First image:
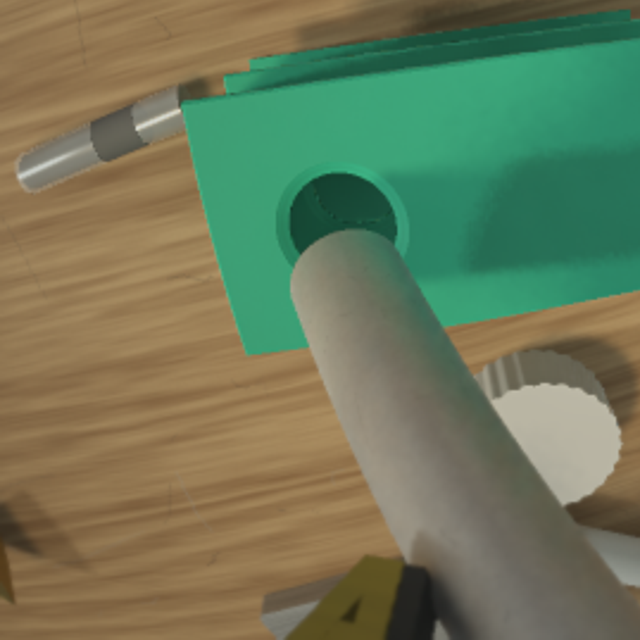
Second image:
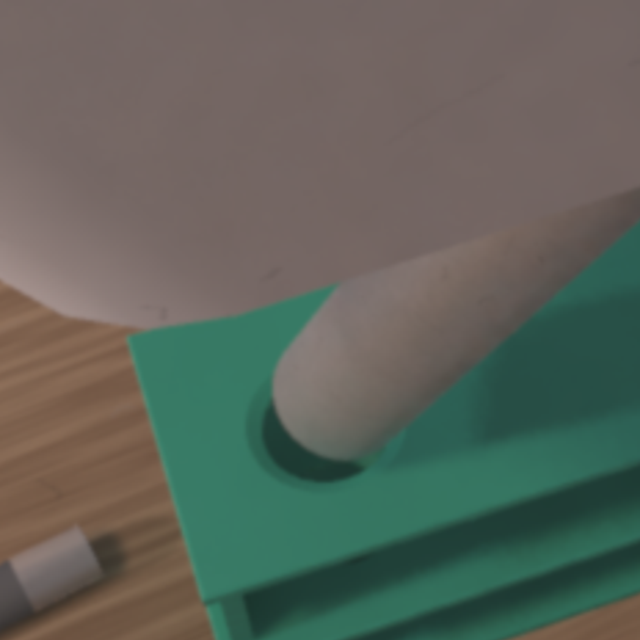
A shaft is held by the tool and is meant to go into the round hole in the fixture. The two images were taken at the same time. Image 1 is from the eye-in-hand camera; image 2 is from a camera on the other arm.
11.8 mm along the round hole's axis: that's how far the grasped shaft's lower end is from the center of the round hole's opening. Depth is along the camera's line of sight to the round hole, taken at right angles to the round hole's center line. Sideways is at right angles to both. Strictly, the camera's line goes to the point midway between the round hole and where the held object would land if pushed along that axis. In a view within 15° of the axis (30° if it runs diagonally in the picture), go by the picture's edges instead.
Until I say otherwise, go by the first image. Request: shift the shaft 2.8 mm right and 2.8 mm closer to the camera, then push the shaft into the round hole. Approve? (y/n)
No. That move goes the wrong way. Tilt the shaft's tail end 23.3 degrees left and 7.8 degrees closer to the camera, pivoting on its tip. Move the shaft 2.8 mm left and 2.8 mm closer to the camera. Then guide it straight in.
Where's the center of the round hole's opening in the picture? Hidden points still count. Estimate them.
[341, 229]
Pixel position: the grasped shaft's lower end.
[348, 280]
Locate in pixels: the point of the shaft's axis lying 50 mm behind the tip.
[502, 563]
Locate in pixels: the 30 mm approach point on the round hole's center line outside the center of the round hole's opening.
[317, 314]
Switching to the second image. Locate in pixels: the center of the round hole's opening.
[326, 421]
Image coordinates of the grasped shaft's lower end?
[339, 394]
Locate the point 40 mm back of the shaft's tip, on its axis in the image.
[464, 263]
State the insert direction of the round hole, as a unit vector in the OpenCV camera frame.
[-0.04, 0.57, 0.82]
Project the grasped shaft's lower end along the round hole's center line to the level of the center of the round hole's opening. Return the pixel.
[344, 441]
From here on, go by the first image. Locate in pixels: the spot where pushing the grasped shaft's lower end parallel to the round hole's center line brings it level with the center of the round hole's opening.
[354, 250]
